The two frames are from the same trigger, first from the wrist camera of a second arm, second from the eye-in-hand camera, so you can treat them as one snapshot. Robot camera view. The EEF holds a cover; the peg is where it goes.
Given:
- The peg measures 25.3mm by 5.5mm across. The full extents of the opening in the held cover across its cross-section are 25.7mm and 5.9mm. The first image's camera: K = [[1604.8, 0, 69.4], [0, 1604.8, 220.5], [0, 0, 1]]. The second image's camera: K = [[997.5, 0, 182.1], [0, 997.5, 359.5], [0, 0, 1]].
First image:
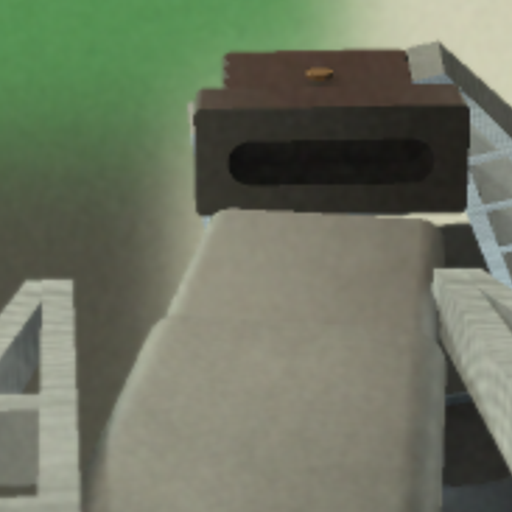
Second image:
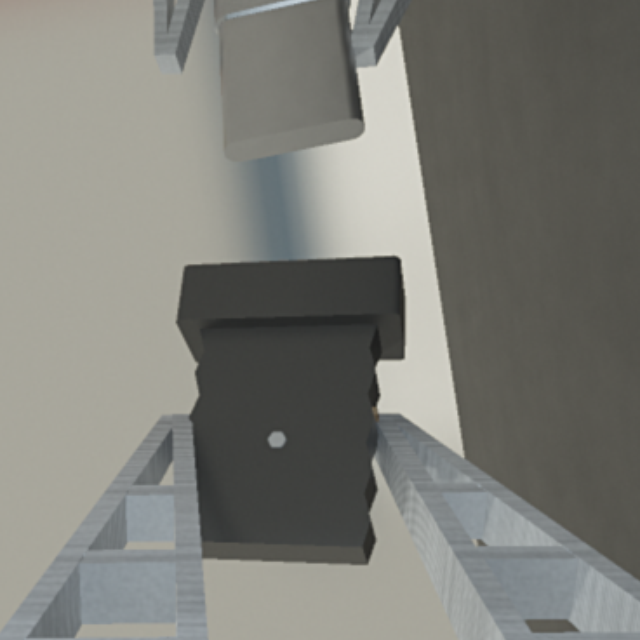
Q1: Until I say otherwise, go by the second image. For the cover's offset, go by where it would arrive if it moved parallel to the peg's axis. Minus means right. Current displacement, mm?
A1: 1.8 mm
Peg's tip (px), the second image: (293, 140)
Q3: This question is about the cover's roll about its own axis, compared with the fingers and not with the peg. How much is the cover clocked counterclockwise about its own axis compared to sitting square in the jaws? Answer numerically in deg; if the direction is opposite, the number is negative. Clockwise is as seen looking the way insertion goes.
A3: 15
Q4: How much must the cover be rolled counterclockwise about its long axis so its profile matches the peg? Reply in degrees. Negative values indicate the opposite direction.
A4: 1
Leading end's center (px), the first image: (330, 162)
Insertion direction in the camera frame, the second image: [-0.01, -0.87, 0.50]
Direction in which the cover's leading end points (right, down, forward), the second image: [0.12, -0.88, 0.47]
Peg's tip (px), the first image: (323, 237)
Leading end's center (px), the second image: (295, 284)
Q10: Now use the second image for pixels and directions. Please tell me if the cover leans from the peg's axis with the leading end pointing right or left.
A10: Right
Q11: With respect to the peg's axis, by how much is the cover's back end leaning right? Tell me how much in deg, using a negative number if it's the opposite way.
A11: -8
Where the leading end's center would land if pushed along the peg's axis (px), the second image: (283, 138)
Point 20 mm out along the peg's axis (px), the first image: (337, 180)
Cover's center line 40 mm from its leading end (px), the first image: (315, 83)
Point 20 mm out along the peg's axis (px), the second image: (301, 231)
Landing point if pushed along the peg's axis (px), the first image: (307, 246)
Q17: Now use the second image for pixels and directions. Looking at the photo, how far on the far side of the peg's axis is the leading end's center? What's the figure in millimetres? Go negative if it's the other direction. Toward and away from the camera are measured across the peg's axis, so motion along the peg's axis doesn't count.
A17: -1.0
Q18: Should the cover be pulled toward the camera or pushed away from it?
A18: pushed
